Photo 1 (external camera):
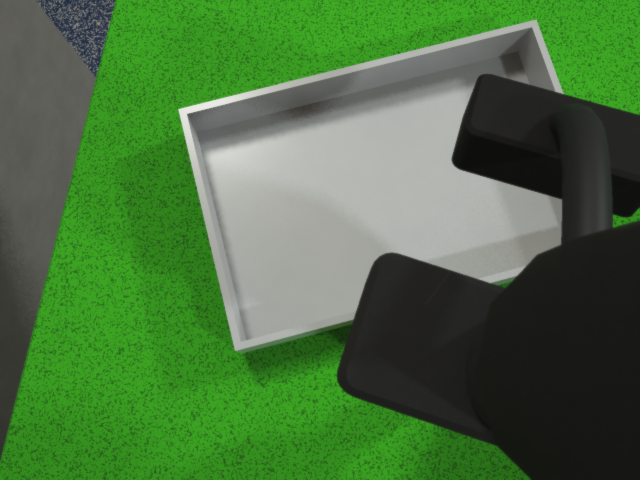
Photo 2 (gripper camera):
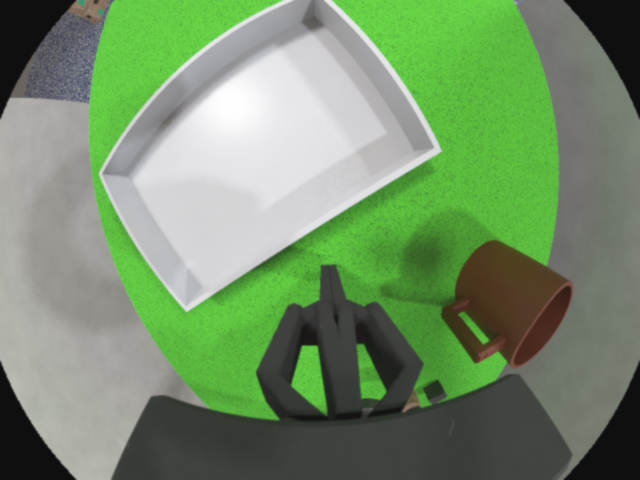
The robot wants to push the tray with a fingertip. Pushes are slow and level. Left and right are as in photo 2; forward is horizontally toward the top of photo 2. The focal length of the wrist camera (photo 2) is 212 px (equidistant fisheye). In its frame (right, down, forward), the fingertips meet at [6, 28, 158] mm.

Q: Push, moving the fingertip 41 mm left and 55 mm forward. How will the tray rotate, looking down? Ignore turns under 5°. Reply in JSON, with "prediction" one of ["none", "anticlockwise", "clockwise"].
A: {"prediction": "none"}
